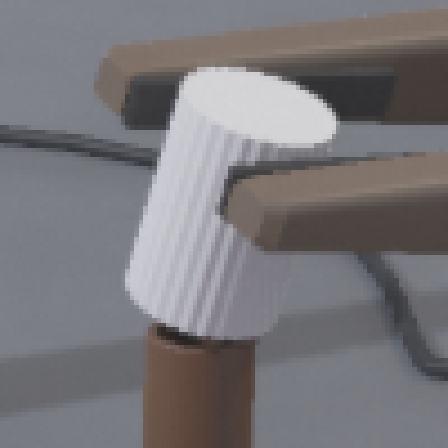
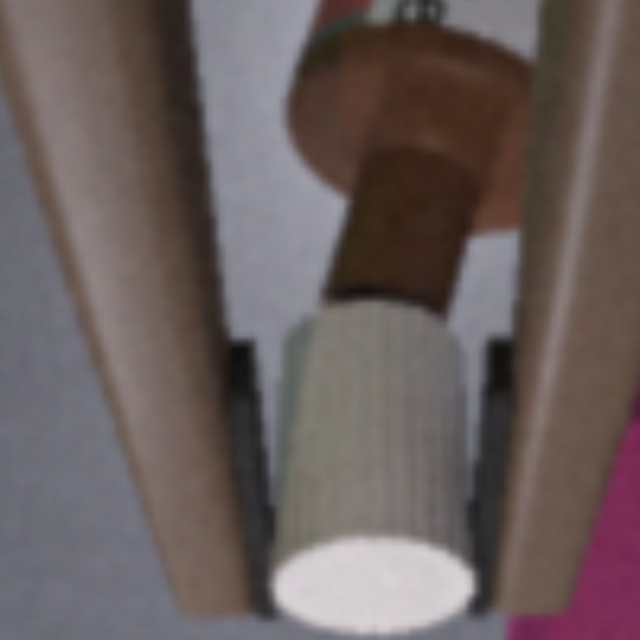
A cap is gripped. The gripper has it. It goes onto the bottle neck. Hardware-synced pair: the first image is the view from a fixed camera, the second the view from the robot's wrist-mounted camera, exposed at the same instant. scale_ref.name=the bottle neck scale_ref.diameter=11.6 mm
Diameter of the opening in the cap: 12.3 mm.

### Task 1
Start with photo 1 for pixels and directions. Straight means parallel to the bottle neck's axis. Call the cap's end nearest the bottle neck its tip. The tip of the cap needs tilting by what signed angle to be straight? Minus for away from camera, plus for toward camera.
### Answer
+8.5°
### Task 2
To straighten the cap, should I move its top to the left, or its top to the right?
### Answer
Top to the left
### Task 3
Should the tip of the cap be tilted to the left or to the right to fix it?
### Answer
The tip should be tilted to the right.
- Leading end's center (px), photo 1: [202, 297]
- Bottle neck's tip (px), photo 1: [201, 331]
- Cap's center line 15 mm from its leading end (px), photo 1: [239, 173]
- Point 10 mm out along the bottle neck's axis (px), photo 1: [204, 241]
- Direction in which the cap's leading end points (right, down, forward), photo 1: [-0.32, 0.86, 0.41]
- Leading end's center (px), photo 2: [370, 356]
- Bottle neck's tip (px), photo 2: [380, 320]
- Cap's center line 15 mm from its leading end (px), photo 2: [372, 503]
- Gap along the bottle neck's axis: 3.8 mm
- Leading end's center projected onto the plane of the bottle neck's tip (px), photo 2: [380, 320]
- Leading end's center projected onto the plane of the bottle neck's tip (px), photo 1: [200, 331]
